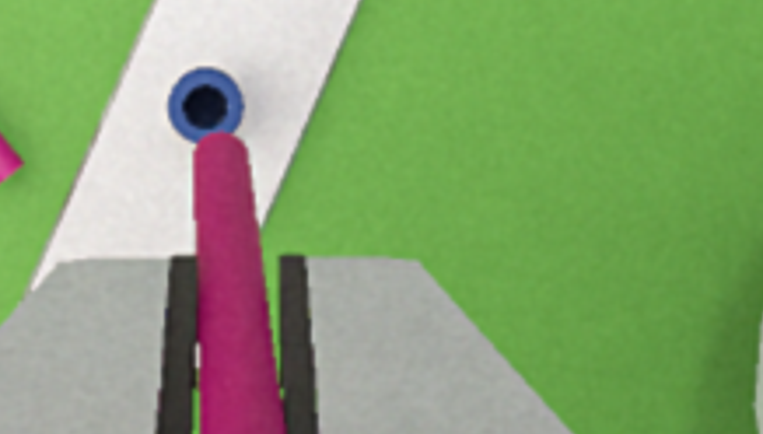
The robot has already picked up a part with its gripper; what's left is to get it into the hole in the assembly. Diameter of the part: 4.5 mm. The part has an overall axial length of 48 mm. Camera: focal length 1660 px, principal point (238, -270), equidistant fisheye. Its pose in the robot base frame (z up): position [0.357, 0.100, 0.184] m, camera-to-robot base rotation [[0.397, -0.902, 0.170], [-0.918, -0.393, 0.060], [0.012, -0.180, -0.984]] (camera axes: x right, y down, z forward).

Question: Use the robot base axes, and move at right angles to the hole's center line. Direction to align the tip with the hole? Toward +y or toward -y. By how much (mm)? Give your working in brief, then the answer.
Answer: Move to the right ≈ -1.5 mm, along [0.40, -0.92, 0.00]
Move toward the bottom of the picture ≈ -2.1 mm, along [-0.92, -0.40, 0.00]
y: -1.5 × -0.92 + -2.1 × -0.4 = 2.2 mm
Answer: +y, 2.2 mm
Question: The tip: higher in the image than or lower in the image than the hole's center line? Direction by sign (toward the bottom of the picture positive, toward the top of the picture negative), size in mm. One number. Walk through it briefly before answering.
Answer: Tip at (220, 159), hole at (205, 107)
Gap along the axis ≈ 42.1 mm
Pushed straight in, it lands at (220, 127)
Its miss has a component of 20.3 px toward the bottom of the picture
Scale that way ≈ 9.77 px/mm
Offset = 20.3 / 9.77 = 2.1 mm
Answer: +2.1
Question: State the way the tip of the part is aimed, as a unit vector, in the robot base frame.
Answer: [0.25, 0.13, -0.96]
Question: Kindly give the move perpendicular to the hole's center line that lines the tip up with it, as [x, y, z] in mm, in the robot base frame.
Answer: [1.3, 2.2, 0.0]
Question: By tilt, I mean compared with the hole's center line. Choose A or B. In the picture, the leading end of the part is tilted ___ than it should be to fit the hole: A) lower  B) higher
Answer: B
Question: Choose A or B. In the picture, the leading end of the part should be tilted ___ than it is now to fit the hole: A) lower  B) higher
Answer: A
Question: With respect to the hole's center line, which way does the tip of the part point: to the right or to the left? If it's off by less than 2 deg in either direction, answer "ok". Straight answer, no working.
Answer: ok
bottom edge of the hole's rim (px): (205, 129)
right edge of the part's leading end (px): (250, 159)
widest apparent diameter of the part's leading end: 59 px
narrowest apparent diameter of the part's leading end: 54 px
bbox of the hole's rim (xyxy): [182, 84, 228, 129]
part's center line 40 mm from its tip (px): (241, 415)
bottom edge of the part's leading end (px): (220, 186)
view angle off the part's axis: 21 deg
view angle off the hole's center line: 3 deg
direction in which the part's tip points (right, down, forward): [-0.04, -0.10, 0.99]
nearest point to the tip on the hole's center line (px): (201, 132)
